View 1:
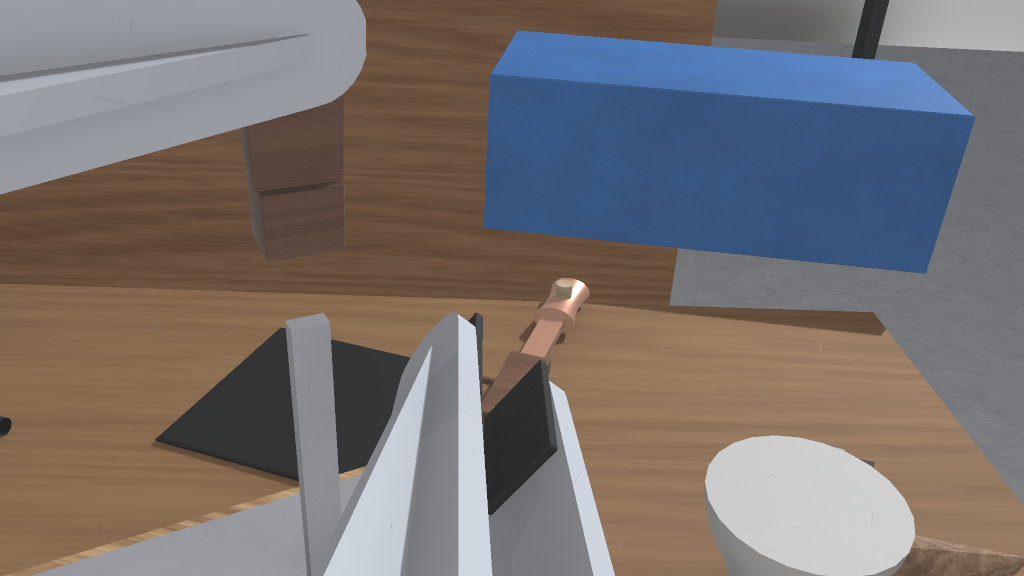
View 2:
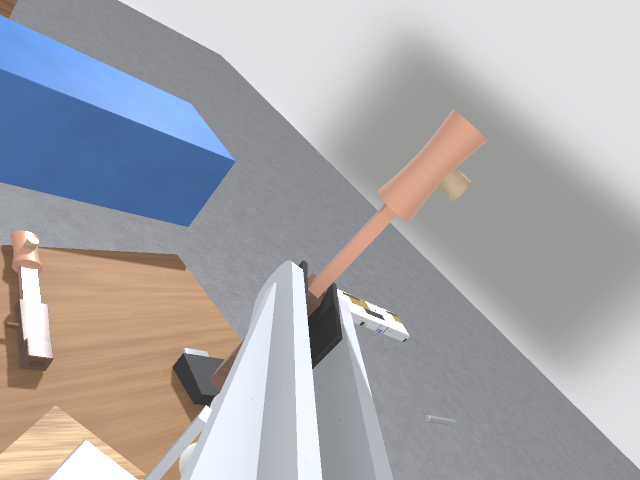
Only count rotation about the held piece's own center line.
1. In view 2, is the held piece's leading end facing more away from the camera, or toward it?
away
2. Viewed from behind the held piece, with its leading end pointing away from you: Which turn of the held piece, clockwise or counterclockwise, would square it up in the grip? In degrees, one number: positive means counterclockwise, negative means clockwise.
15
